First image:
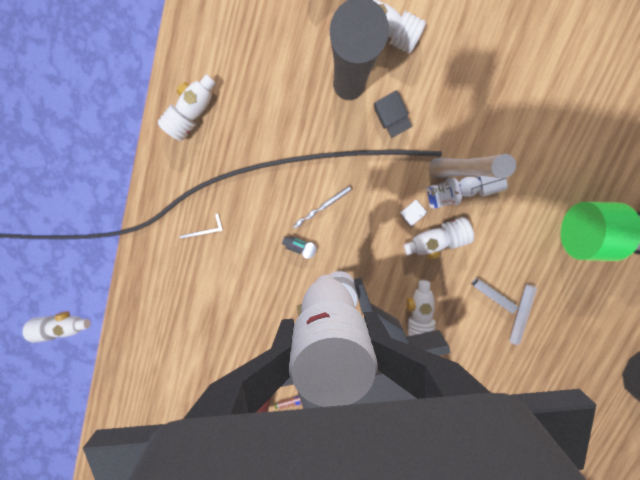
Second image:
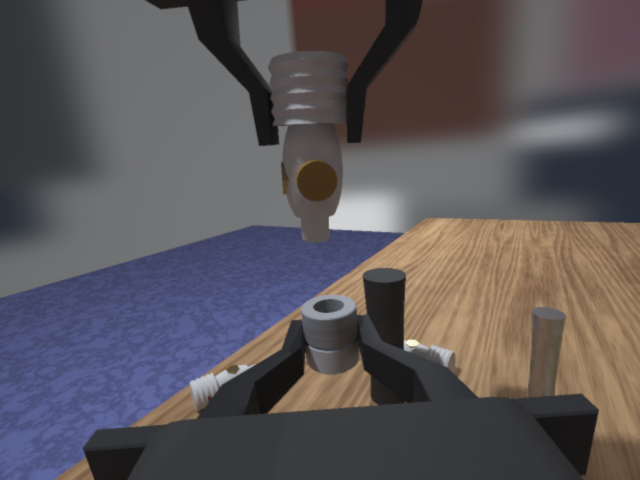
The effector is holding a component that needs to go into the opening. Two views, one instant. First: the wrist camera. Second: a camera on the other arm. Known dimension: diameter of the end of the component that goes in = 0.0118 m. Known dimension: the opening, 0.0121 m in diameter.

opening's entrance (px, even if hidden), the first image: [339, 299]
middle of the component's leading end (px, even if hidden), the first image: [325, 284]
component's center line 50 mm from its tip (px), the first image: [330, 341]
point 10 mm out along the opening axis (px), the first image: [339, 306]
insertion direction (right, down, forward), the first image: [0.05, -0.21, 0.98]
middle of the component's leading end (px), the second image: [315, 238]
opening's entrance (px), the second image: [328, 305]
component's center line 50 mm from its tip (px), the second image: [310, 113]
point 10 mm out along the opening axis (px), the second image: [326, 281]
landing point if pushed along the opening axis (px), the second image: [320, 287]
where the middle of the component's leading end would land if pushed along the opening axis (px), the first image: [327, 271]
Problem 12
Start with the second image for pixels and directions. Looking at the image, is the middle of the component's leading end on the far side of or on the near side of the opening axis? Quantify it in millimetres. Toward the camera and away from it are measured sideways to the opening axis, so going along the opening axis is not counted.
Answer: far side, 19.1 mm
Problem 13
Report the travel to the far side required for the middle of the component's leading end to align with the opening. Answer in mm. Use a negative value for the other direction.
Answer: -19.1
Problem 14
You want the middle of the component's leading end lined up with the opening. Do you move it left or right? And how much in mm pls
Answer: right, 2.8 mm
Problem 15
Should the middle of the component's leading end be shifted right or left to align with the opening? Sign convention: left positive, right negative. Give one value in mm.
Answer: -2.8
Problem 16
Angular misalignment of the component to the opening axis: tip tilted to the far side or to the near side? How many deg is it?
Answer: far side, 5 deg
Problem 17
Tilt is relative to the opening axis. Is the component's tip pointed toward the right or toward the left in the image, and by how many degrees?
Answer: Toward the left, 3°
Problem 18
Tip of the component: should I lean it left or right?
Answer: Right.
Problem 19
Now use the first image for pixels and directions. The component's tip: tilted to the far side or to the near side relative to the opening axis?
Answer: near side
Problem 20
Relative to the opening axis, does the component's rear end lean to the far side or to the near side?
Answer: far side
